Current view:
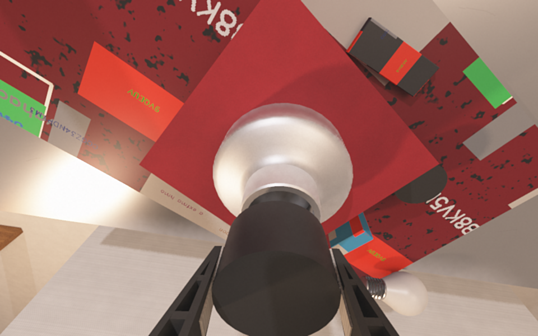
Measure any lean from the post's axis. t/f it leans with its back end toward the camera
true

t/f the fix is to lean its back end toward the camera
false

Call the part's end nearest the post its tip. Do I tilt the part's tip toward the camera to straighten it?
Yes.

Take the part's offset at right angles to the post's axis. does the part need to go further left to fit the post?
no

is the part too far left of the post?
yes

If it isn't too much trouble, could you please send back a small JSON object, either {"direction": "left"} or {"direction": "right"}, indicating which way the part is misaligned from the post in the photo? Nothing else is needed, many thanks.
{"direction": "left"}

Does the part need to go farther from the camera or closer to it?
Closer to the camera, by 6 mm.

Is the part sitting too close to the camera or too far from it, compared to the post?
Too far
